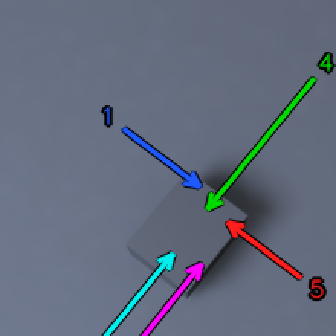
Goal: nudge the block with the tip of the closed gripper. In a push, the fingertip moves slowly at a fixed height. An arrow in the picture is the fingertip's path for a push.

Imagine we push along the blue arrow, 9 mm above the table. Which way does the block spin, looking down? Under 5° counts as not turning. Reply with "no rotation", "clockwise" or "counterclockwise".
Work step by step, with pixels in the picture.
The push goes from (124, 129) to (198, 185).
In the picture, it goes mostly right.
The center of mass is at (187, 235).
The push's line passes above the center of mass.
Pushing right, above the center of mass, turns it clockwise.
Answer: clockwise
